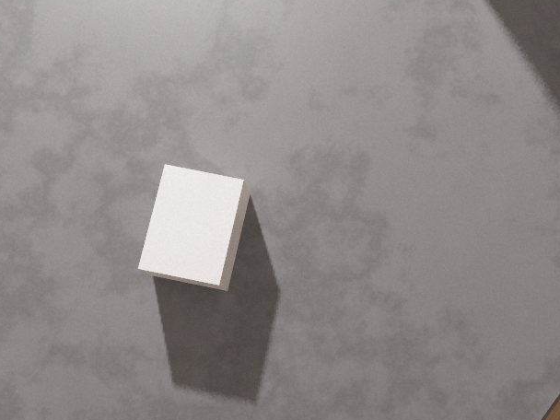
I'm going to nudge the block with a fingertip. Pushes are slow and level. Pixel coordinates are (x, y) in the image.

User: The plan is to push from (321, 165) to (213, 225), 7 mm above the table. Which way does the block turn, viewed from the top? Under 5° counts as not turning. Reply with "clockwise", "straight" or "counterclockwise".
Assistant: counterclockwise
